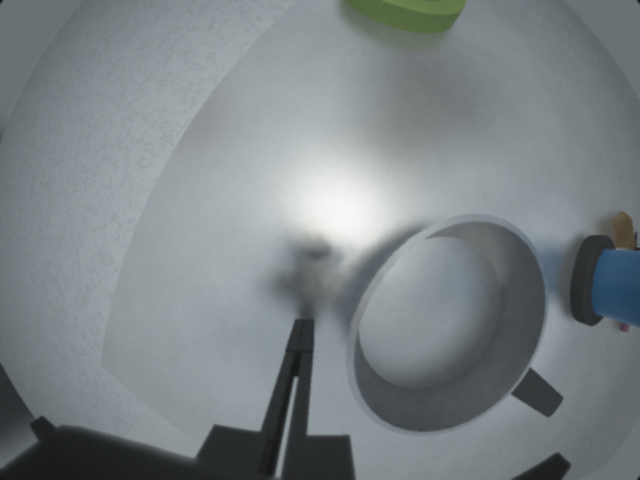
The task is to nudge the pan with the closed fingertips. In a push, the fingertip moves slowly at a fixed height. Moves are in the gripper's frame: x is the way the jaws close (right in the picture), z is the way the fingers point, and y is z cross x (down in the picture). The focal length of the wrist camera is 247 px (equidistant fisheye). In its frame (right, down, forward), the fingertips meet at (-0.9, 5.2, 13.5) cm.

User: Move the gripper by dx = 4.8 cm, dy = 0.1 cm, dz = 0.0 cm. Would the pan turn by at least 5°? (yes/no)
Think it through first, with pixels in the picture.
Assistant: The push goes from (304, 330) to (387, 330).
In the picture, it goes mostly right.
The center of mass is at (454, 331). Projected to the push's height, it's at (448, 326).
The push's line passes through the center of mass.
Pushing right, through the center of mass, slides it with almost no turn.
Answer: no

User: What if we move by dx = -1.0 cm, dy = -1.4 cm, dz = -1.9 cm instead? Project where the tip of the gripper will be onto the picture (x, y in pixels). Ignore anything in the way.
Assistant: (281, 318)
